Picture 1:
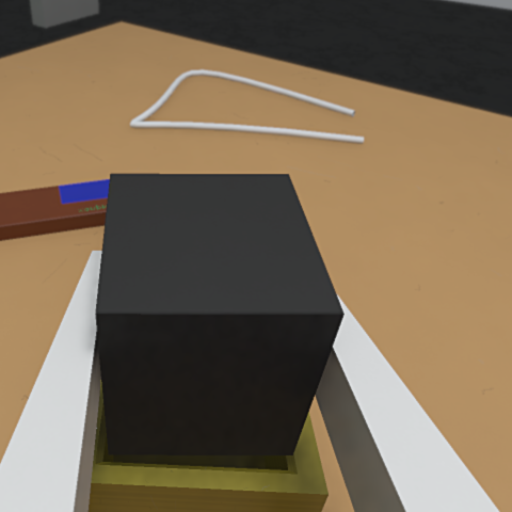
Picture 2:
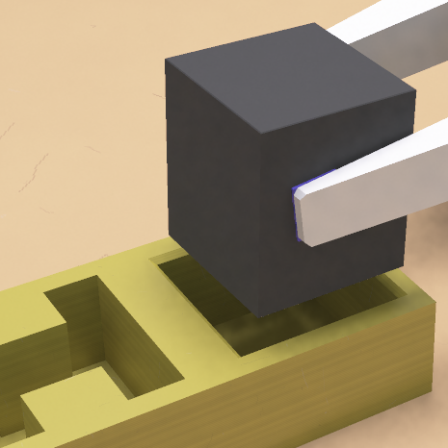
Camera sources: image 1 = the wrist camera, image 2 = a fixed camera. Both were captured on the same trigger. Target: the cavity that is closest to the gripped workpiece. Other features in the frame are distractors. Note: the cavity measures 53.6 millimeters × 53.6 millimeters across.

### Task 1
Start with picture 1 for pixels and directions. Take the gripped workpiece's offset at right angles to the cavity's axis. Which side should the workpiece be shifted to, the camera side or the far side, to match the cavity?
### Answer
The far side, 3.2 mm.
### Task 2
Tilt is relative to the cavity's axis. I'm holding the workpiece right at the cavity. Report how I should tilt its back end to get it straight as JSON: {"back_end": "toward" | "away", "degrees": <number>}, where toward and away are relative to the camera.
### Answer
{"back_end": "away", "degrees": 3}
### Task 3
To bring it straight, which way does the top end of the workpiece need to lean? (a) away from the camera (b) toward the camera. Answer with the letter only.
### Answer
a
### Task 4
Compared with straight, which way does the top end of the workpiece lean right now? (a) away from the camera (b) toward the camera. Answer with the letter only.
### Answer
b
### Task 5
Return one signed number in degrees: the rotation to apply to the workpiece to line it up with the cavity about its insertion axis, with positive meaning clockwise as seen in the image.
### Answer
3
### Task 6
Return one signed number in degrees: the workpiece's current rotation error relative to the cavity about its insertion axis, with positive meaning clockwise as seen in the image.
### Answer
-3
